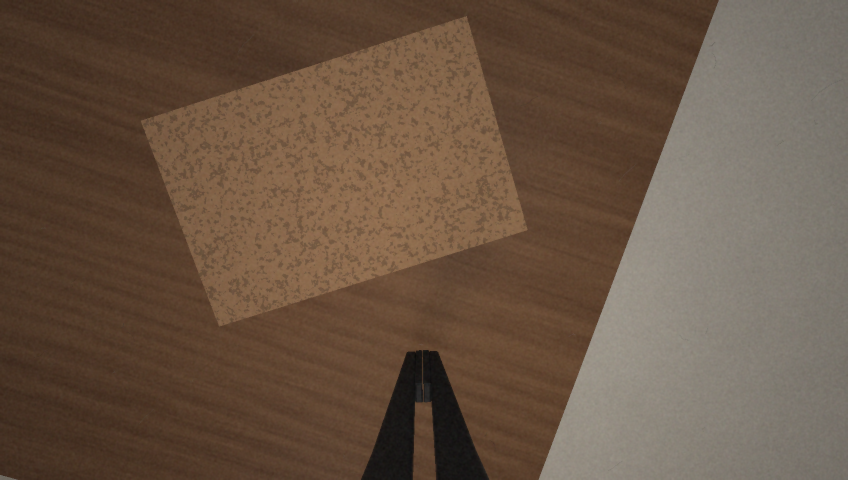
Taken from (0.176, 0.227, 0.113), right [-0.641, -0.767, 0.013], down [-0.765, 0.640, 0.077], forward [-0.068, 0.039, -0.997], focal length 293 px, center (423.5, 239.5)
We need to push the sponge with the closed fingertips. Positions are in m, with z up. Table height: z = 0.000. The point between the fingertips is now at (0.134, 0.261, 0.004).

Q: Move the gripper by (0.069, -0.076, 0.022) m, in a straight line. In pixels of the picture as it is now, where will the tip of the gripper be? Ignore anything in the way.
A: (473, 46)

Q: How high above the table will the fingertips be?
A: 0.027 m

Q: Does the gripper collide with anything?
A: Yes

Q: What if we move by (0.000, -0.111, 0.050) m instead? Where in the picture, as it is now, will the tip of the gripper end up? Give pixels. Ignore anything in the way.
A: (845, 132)

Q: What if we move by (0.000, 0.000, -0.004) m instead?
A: (422, 352)
